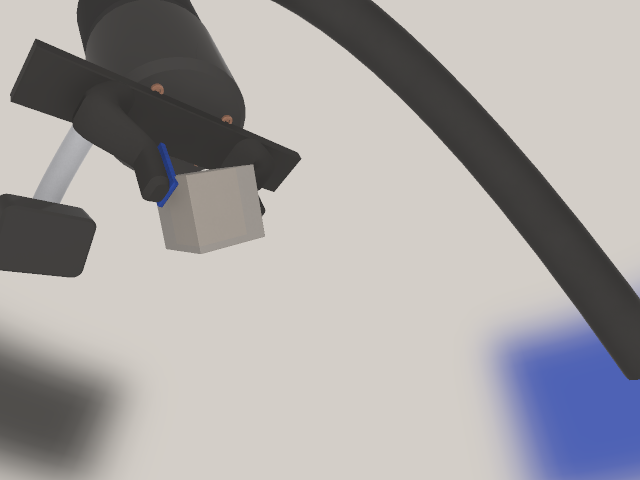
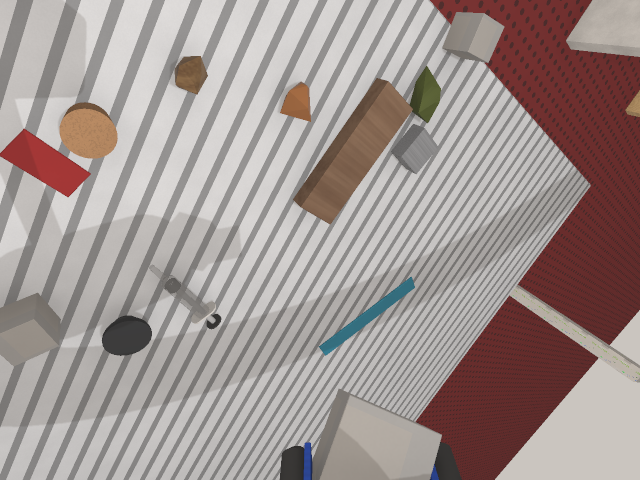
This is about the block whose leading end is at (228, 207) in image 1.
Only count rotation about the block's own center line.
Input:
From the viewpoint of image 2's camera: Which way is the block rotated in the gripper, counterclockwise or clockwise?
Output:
clockwise
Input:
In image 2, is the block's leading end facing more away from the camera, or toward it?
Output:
away
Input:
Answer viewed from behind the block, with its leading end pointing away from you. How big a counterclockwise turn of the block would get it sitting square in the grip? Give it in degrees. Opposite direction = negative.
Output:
24
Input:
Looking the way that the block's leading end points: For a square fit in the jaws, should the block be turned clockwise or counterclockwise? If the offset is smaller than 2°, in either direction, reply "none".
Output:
counterclockwise
